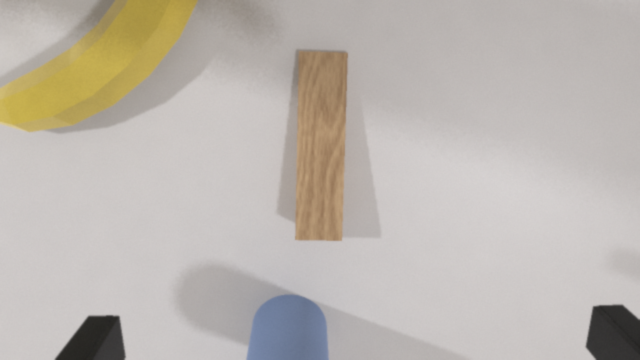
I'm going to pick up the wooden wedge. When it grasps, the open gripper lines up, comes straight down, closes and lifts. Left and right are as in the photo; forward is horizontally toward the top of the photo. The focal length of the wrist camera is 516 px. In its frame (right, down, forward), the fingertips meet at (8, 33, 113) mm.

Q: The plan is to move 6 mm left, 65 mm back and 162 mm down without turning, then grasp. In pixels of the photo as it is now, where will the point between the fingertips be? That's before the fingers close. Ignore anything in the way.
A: (316, 257)

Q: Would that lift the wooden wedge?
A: No.

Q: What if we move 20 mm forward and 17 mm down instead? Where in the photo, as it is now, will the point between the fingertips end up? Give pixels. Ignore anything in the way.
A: (353, 217)

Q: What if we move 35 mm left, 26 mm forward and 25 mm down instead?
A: (209, 181)
